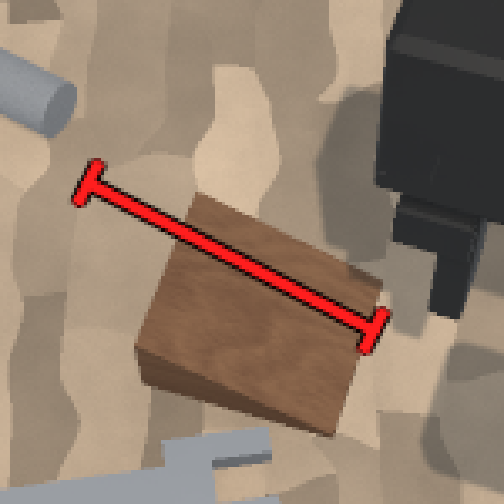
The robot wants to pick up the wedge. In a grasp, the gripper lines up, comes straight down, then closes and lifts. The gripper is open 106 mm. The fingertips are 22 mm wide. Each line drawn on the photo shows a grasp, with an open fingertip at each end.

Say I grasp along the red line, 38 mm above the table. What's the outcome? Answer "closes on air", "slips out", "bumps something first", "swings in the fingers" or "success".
closes on air
